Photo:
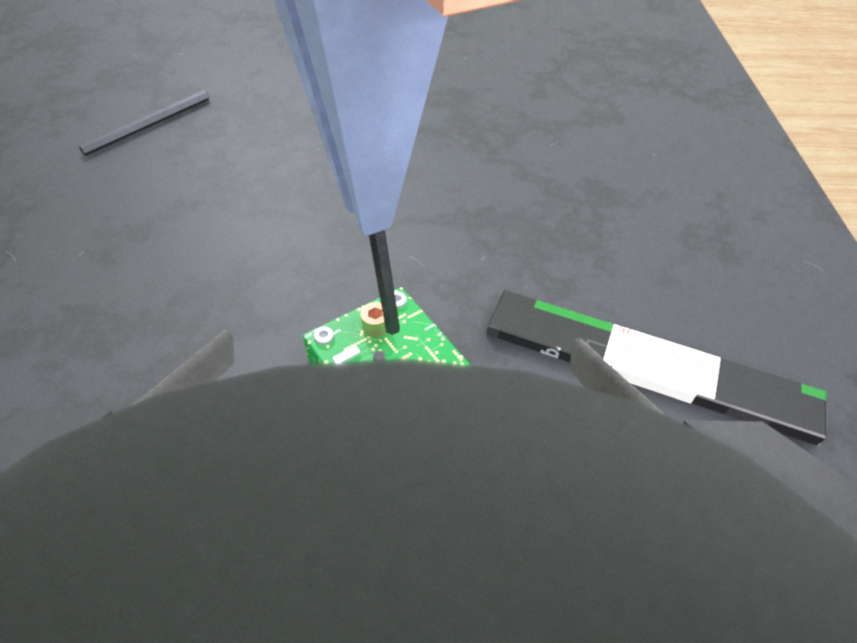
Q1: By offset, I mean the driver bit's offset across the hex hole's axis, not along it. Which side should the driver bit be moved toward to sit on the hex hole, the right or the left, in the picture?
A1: left
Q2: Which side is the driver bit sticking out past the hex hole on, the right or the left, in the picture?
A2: right
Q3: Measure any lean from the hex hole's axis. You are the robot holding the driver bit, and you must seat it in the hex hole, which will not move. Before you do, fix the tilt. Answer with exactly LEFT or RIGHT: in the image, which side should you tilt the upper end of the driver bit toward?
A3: RIGHT
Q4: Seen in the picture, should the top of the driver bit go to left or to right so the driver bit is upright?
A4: right
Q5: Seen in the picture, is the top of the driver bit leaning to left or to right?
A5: left
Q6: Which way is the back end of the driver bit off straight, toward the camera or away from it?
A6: Away from the camera, by 9°.
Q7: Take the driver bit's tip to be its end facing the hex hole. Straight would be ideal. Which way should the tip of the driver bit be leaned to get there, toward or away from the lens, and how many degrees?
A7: Away from the lens, 9°
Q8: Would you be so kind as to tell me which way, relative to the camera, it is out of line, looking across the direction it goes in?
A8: Toward the camera
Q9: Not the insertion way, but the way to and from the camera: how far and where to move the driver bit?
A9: 8 mm farther from the camera
